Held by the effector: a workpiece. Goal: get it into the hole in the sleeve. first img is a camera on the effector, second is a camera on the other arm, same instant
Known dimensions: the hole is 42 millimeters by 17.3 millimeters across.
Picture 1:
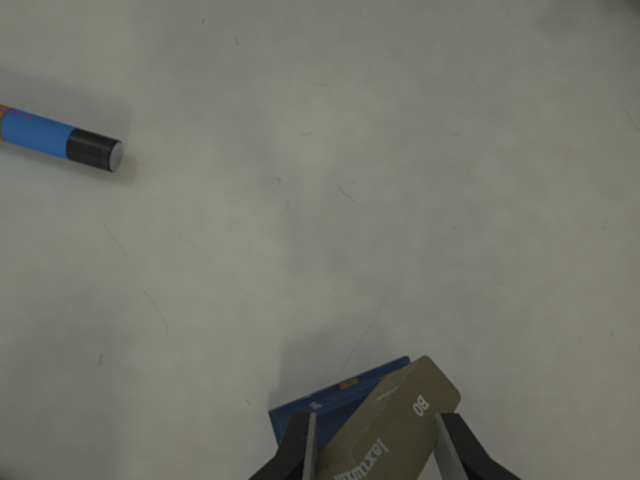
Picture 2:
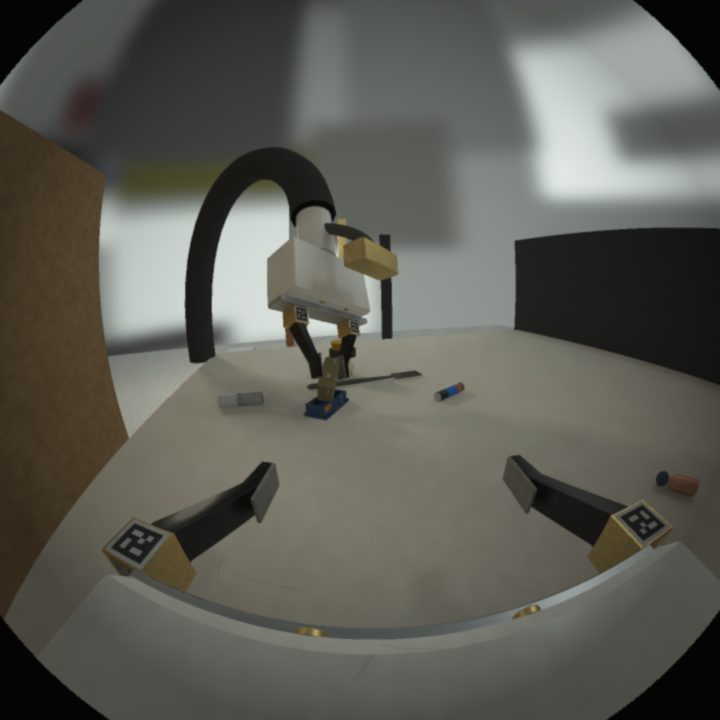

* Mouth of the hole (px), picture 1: (364, 429)
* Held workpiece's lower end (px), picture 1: (365, 442)
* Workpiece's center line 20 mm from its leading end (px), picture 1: (412, 421)
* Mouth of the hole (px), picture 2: (326, 397)
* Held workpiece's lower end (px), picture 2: (328, 385)
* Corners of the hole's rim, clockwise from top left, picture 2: (308, 403), (329, 389), (343, 391), (323, 406)
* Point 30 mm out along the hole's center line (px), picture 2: (324, 368)
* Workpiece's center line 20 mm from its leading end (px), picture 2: (328, 371)
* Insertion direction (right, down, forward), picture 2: [0.03, 0.98, 0.22]
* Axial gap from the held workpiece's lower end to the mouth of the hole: 11.2 mm
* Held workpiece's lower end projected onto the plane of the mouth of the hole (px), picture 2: (329, 395)
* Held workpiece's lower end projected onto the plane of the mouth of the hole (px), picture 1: (352, 432)
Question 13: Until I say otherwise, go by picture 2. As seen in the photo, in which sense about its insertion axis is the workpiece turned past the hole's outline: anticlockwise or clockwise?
anticlockwise
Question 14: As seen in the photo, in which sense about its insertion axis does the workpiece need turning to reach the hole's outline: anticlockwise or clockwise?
clockwise
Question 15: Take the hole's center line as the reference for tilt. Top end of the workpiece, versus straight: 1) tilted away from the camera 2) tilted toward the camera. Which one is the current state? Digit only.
2
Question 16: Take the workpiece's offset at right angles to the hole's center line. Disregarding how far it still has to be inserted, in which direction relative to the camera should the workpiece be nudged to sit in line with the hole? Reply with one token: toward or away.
toward
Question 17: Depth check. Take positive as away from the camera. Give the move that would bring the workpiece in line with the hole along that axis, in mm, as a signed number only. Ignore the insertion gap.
-3.0
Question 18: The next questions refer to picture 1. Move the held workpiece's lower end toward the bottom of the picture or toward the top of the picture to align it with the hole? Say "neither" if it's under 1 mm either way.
neither
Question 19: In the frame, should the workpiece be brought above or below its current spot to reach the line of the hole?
Above
